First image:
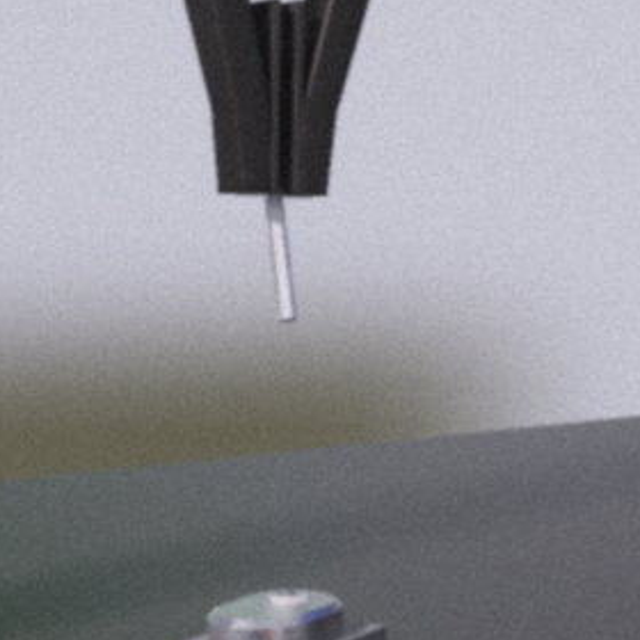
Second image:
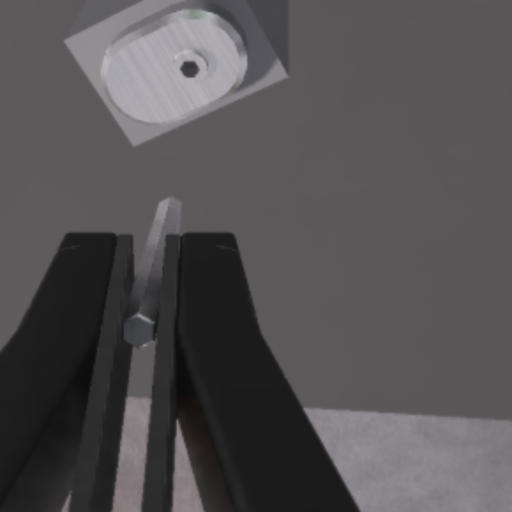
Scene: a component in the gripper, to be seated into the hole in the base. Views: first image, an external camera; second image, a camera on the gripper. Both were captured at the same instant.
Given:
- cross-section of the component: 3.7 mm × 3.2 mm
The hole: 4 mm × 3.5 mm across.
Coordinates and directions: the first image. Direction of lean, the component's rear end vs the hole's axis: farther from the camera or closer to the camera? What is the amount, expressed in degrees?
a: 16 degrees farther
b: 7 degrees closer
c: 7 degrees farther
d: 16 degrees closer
a

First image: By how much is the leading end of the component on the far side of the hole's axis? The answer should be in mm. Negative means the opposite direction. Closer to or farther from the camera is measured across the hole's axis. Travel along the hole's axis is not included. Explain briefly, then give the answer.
The first image: tip at (288, 320), hole at (288, 593)
The second image: tip at (171, 208), hole at (189, 69)
Let g be the gap along the axis, d the offset away from the first image's camera, and s the offset to the right in the first image
s ≈ 0.8 mm
In the first image it looks 52.5 mm out along the axis: 0.98 g + 0.22 d = 52.5
In the second image it looks 19.4 mm out along the axis: 0.43 g - 0.87 d + 0.23 s = 19.4
Solving: g = 52.7 mm, d = 4.0 mm
Answer: 4.0

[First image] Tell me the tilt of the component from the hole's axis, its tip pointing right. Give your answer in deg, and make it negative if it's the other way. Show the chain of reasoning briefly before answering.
Tip at (288, 320)
20 mm back along its center line: (276, 220)
If it were straight, that would be at (286, 217)
The difference has a component of 10.2 px left
At about 5.17 px/mm, that's 10.2 / 5.17 = 2.0 mm
Its rear end leans asin(2.0 / 20) = 6° that way, so its tip points right
Answer: 6

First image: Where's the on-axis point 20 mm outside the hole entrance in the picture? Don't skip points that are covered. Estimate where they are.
(286, 491)

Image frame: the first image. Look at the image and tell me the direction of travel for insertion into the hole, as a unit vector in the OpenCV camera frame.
[0.01, 0.99, 0.10]

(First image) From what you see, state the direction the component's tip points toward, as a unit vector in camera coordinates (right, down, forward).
[0.13, 0.98, -0.16]

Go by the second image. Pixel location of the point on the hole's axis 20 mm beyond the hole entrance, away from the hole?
(178, 117)

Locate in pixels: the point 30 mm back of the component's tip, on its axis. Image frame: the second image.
(148, 292)

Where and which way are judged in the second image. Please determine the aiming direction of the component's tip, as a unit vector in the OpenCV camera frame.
[0.03, -0.20, 0.98]

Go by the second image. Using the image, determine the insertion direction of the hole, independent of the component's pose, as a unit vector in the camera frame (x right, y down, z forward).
[0.08, -0.48, 0.88]

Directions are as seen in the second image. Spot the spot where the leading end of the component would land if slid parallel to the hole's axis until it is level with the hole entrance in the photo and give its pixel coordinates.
(203, 53)

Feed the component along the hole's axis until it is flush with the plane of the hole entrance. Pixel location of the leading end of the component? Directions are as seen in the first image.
(292, 588)
